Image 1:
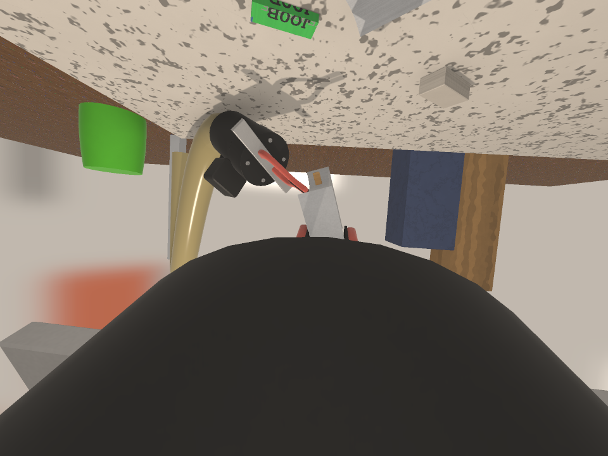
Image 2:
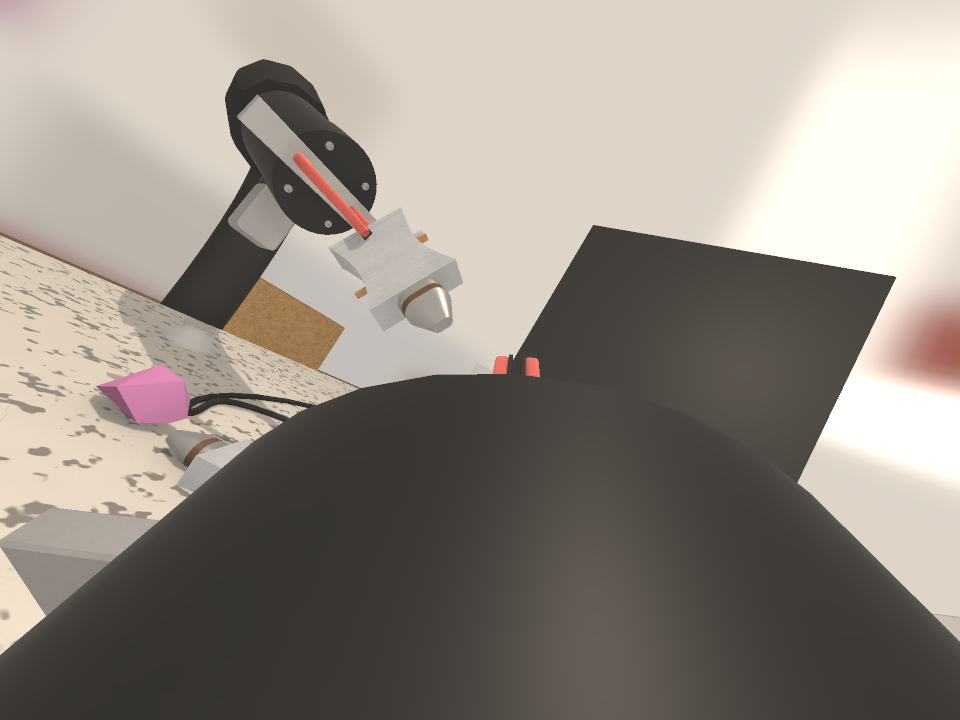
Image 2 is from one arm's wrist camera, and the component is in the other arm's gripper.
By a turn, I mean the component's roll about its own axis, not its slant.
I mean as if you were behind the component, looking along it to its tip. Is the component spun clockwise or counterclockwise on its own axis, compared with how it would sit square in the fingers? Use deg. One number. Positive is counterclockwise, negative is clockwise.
+17

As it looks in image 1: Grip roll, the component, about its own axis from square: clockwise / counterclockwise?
counterclockwise

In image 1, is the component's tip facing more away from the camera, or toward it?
away

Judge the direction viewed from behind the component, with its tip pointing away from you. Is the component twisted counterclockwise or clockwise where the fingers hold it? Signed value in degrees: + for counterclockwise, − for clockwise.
+17

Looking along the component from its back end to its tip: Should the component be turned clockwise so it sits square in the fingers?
yes
